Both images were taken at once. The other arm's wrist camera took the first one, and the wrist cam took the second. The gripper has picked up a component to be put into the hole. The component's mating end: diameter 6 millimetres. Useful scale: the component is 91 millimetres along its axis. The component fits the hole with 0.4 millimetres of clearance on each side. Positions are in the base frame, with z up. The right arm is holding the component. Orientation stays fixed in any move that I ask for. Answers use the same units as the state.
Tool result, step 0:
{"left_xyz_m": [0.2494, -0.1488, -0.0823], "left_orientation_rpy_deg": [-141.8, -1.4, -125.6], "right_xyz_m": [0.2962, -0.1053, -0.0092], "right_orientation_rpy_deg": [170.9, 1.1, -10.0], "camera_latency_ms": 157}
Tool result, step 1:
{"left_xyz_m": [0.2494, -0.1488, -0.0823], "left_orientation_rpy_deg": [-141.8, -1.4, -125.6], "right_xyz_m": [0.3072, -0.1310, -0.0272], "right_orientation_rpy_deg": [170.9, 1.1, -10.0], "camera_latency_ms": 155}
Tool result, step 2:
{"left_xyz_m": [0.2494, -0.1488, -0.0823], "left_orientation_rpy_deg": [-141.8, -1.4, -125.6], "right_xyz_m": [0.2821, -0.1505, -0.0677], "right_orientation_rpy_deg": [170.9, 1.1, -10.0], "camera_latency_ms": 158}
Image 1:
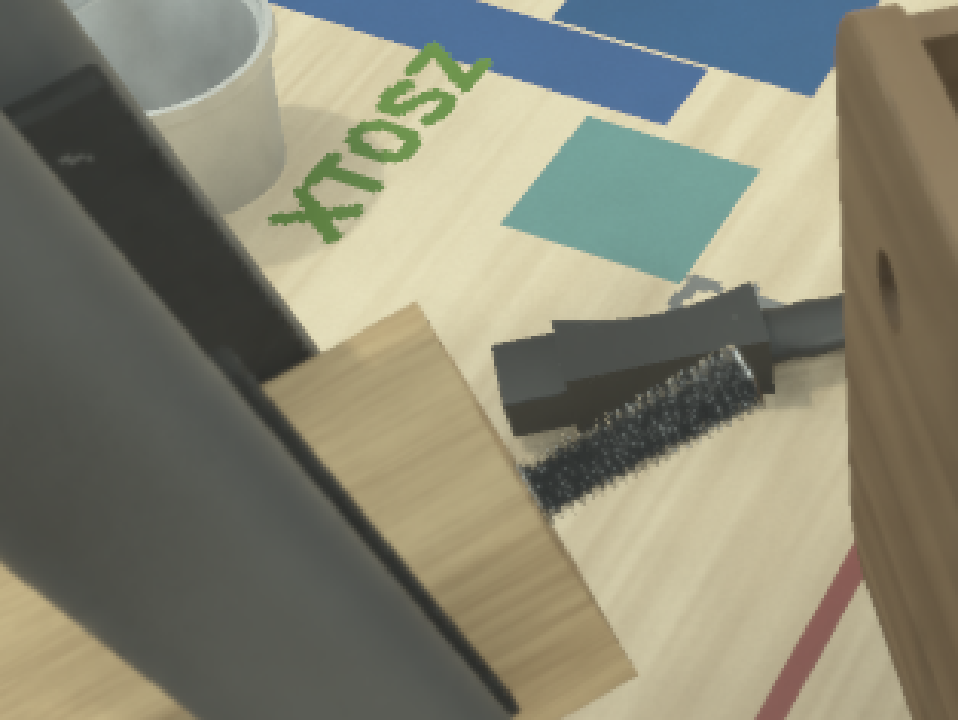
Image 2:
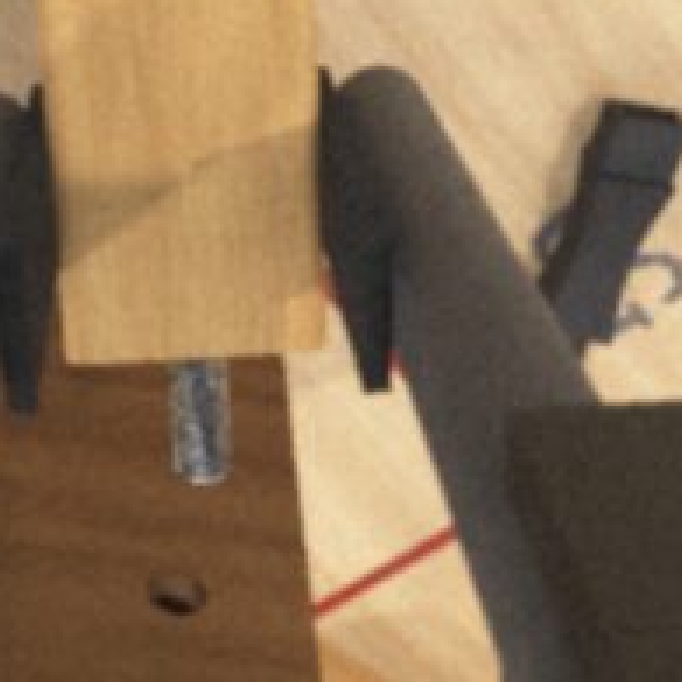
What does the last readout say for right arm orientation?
[170.9, 1.1, -10.0]

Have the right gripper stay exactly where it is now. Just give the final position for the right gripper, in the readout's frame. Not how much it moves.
[0.2821, -0.1505, -0.0677]
